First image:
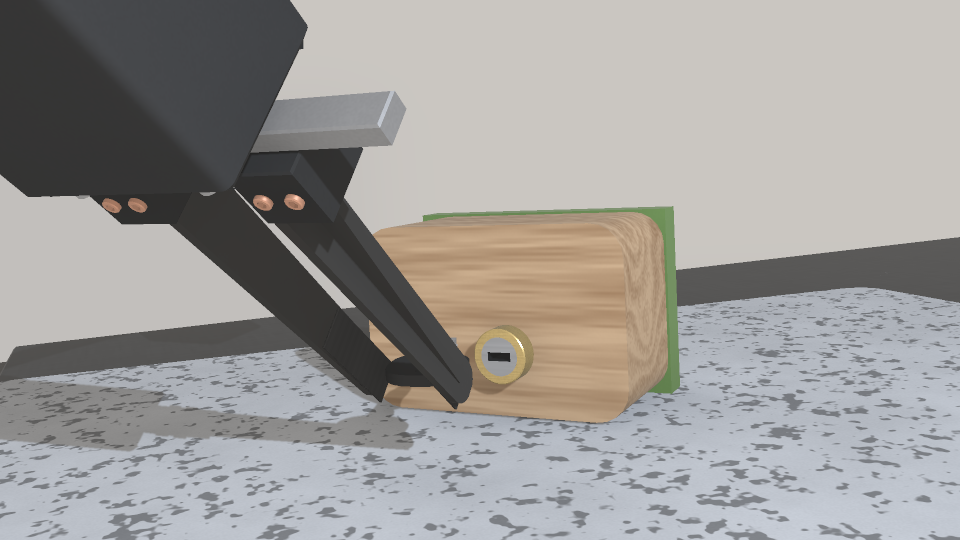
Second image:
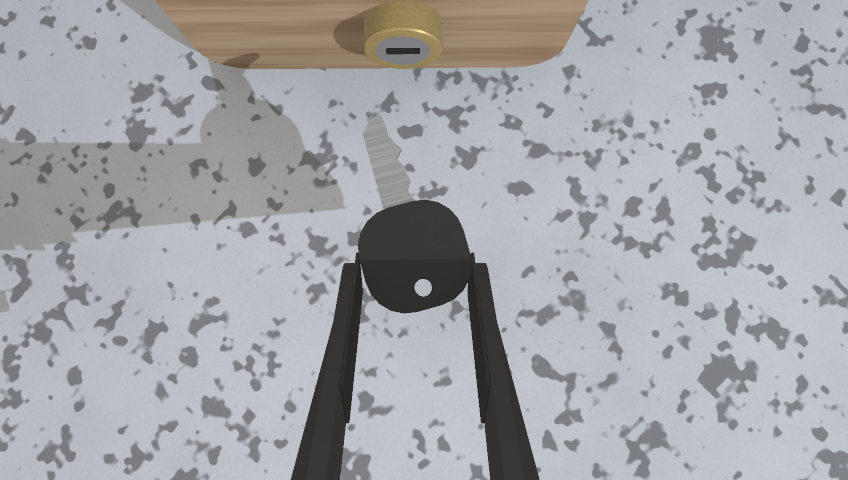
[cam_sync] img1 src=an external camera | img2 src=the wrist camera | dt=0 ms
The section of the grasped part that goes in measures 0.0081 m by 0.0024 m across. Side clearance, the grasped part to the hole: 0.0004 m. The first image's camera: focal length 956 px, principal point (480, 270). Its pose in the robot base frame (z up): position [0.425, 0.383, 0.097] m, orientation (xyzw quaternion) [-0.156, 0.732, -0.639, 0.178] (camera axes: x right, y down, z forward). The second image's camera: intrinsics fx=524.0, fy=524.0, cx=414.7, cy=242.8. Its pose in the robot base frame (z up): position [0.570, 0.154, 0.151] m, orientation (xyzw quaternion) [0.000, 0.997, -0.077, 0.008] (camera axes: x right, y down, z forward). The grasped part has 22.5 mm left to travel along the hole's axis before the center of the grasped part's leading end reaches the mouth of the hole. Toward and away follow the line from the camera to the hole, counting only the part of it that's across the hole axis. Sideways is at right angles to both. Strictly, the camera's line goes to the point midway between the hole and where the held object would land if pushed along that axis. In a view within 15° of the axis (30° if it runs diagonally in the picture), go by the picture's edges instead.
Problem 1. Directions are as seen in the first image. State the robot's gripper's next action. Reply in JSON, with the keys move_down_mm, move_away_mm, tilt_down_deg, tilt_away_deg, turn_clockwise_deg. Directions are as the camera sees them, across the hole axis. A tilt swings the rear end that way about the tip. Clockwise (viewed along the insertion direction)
{"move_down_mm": 11.6, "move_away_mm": -1.1, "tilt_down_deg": -9, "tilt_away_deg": 13, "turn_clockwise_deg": -1}
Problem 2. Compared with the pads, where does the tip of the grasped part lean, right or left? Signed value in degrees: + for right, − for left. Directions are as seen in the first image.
-15
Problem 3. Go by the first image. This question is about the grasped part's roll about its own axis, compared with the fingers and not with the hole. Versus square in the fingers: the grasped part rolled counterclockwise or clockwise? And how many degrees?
1 degree clockwise
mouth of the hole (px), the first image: (499, 356)
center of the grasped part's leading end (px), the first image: (452, 340)
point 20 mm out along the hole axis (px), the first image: (473, 369)
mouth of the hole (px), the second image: (403, 51)
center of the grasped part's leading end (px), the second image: (376, 118)
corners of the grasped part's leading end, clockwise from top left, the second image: (371, 118), (381, 115), (381, 119), (371, 121)
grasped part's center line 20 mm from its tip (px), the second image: (399, 200)
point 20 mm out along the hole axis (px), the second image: (402, 124)
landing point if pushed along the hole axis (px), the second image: (377, 29)
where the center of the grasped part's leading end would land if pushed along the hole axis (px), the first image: (483, 328)
